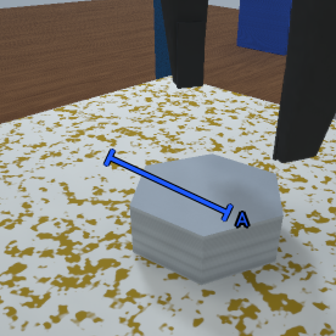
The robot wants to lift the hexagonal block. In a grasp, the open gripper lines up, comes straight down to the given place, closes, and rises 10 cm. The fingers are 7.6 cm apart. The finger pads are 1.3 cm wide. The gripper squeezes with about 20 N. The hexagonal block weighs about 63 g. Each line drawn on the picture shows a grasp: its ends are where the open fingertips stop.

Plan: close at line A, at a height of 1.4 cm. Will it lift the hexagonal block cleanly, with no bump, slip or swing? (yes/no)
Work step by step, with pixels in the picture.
Open fingertips: [109, 157] and [227, 212]
Way in: a finger hits the hexagonal block at [239, 189].
Answer: no
